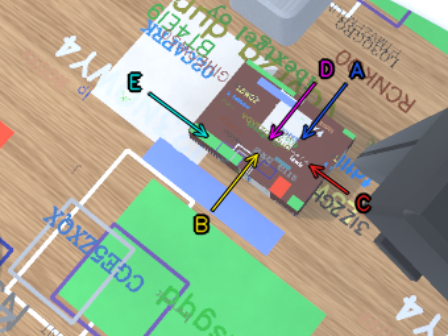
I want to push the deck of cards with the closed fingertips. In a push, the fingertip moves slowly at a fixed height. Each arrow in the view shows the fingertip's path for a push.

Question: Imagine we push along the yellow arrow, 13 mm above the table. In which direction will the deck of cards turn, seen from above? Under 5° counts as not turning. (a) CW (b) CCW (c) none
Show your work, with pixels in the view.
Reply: The push goes from (212, 210) to (256, 154).
In the view, it goes mostly up.
The center of mass is at (271, 137).
The push's line passes through the center of mass.
Pushing up, through the center of mass, slides it with almost no turn.
Answer: c
